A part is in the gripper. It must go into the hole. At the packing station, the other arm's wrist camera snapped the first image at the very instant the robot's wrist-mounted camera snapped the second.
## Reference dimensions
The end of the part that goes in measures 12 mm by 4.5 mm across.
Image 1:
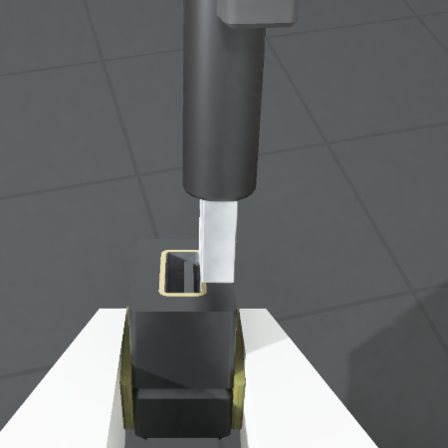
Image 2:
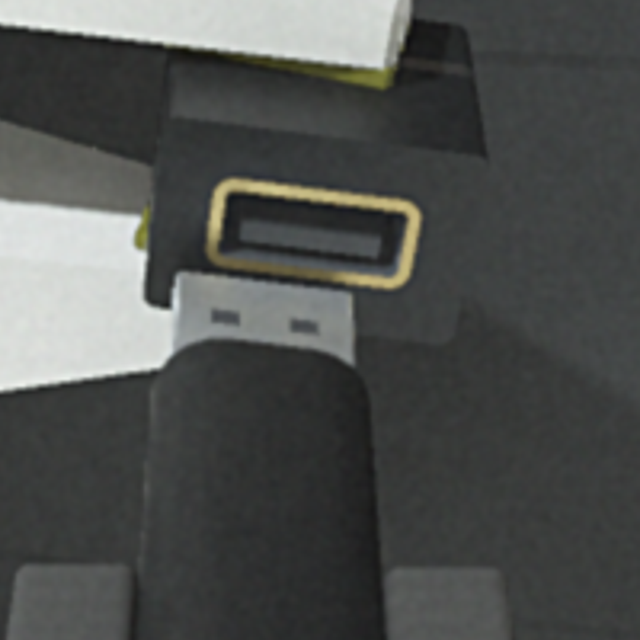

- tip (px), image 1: [215, 263]
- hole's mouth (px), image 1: [182, 271]
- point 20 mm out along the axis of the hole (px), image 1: [182, 138]
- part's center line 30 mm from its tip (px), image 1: [223, 38]
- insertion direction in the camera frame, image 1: [0.00, 0.86, 0.51]
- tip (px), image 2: [260, 309]
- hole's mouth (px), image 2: [312, 234]
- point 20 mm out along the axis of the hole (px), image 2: [317, 384]
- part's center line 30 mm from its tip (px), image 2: [260, 561]
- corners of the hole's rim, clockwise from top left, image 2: [226, 187], [410, 211], [397, 279], [215, 256]
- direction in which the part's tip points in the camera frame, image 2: [0.01, -0.60, 0.80]
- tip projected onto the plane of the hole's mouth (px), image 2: [260, 287]
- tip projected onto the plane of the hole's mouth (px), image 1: [215, 281]
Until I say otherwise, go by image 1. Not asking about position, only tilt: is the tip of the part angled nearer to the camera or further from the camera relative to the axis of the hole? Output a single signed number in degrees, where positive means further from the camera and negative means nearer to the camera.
0
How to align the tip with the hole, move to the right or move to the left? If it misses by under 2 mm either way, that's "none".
left
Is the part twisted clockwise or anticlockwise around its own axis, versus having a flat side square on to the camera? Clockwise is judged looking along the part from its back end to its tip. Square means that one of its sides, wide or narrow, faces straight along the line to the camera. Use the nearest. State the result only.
anticlockwise
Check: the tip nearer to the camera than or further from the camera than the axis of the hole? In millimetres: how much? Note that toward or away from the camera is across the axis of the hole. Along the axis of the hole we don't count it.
nearer, 2.8 mm
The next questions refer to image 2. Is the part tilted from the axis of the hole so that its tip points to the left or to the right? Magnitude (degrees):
0°
